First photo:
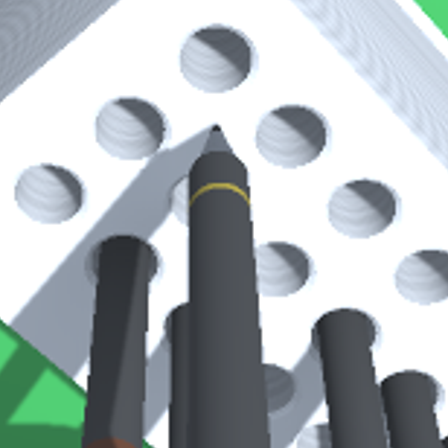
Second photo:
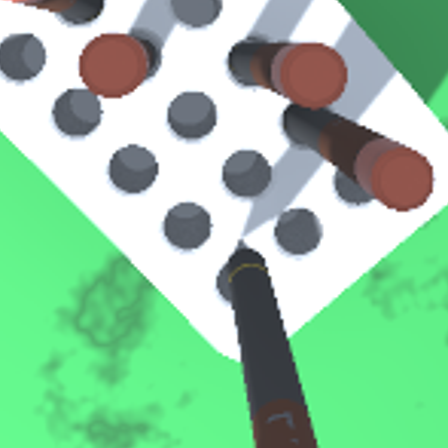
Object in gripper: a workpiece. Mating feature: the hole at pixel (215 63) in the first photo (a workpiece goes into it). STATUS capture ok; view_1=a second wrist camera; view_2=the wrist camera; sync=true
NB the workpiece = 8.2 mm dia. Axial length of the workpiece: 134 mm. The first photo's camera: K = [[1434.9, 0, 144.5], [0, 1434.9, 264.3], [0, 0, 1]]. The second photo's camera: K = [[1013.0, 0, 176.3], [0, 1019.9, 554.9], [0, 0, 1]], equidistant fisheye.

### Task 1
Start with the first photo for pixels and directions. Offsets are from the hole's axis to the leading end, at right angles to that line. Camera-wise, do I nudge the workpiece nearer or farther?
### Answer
nearer

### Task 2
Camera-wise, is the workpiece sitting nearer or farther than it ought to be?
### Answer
farther

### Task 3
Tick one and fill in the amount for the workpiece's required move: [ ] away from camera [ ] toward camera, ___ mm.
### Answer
Toward camera, 9.5 mm

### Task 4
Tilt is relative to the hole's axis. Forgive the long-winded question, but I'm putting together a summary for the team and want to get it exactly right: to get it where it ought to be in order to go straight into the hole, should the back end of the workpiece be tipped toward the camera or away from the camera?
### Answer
Away

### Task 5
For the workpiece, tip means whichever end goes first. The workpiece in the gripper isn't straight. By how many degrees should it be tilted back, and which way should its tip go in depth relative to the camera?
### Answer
6°, tip toward the camera
